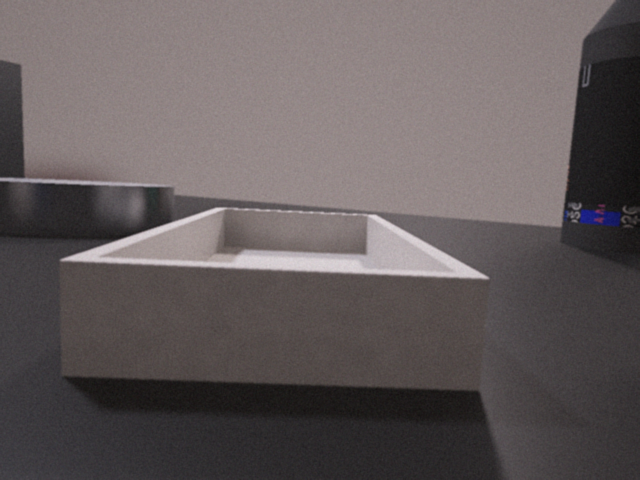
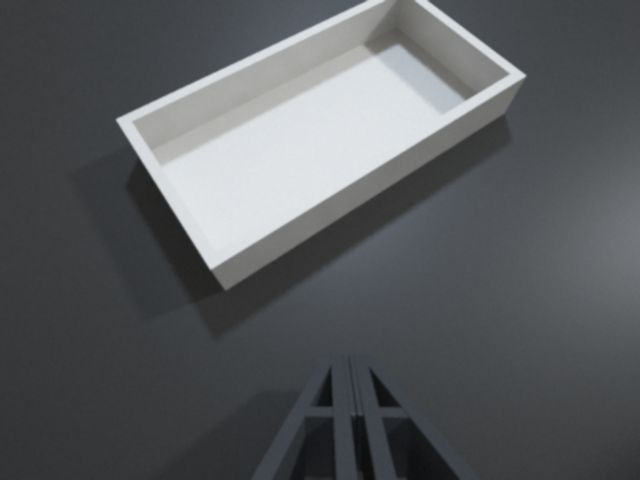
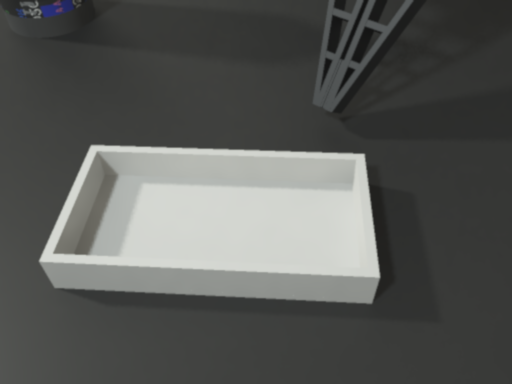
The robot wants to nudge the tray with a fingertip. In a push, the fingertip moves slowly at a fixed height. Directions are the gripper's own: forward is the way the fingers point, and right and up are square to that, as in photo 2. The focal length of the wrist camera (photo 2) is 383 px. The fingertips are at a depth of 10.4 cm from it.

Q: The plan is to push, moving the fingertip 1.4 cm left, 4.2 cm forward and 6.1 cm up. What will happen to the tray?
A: It slides, and turns clockwise by about 20° (seen from above).
